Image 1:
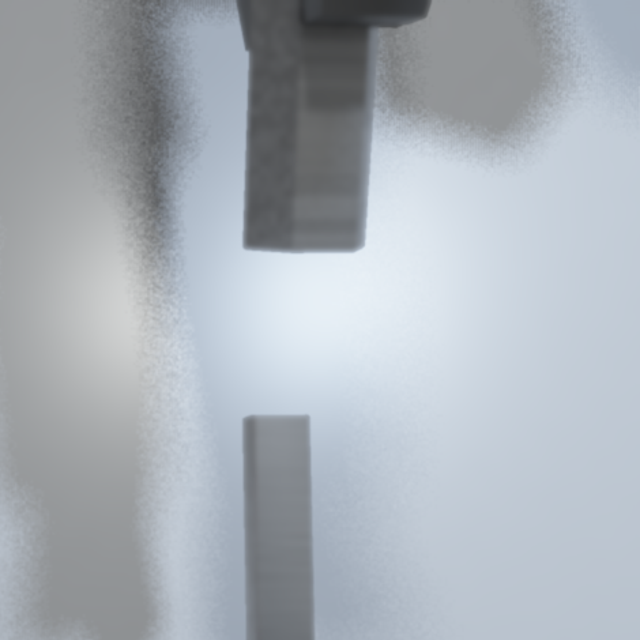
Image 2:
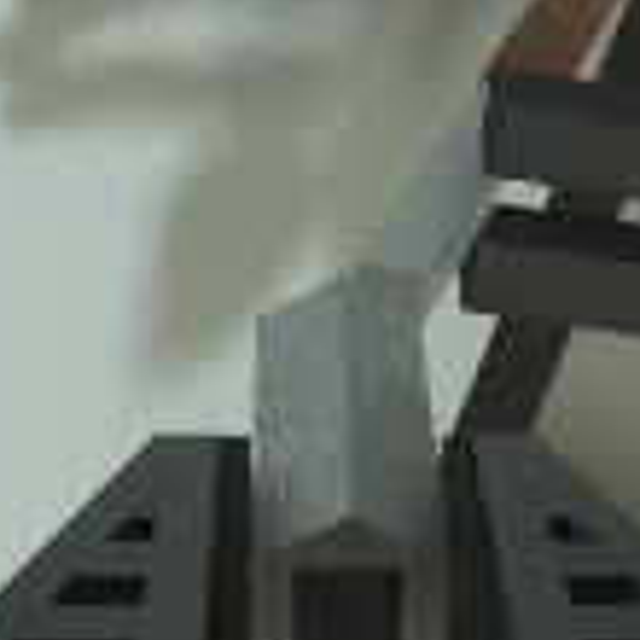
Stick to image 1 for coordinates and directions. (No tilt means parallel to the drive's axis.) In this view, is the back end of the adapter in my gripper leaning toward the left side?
No

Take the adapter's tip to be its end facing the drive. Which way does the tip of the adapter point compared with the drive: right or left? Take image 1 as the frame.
Left

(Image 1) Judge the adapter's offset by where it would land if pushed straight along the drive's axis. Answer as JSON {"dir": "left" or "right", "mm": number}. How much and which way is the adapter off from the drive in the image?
{"dir": "right", "mm": 4}

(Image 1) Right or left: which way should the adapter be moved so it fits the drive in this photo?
left

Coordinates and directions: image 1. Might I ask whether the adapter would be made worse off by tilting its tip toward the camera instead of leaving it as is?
No

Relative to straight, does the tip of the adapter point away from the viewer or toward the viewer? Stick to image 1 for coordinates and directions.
away
